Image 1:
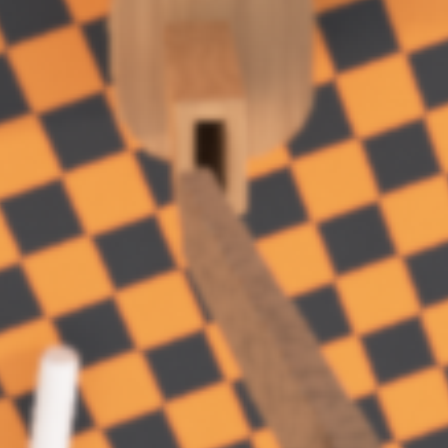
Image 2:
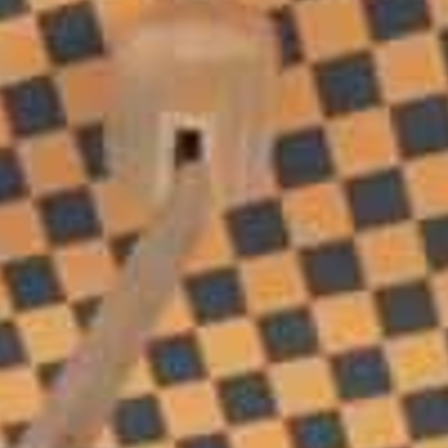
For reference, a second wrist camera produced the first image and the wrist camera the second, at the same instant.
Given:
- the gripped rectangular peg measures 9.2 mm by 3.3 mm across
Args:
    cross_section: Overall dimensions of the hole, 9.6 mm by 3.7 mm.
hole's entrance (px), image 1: (210, 159)
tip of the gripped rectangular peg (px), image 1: (195, 213)
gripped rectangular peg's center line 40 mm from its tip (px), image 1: (292, 386)
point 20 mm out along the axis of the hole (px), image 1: (223, 246)
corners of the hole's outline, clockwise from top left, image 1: (192, 120), (226, 118), (228, 198), (195, 200)
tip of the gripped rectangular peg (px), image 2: (196, 194)
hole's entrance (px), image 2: (186, 162)
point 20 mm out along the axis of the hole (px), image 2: (172, 214)
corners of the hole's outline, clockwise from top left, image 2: (174, 127), (202, 129), (198, 197), (171, 195)
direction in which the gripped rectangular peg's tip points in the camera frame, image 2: [0.33, -0.48, 0.81]
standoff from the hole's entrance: 12.5 mm
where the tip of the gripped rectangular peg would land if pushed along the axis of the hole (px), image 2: (204, 163)
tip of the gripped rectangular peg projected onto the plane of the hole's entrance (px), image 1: (189, 161)
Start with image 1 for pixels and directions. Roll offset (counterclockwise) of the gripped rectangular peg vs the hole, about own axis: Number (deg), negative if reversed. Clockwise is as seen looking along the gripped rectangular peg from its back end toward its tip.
0.0
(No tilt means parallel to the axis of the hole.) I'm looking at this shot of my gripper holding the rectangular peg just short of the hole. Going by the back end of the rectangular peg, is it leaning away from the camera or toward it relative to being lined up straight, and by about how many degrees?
Toward the camera, 5.0°
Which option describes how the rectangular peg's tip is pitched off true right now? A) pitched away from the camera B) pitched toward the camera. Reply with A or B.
A
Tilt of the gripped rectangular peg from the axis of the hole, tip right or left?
left
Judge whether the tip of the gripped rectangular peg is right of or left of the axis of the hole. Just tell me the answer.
left
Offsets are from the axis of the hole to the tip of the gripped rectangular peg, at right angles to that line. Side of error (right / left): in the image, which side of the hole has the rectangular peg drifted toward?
Left
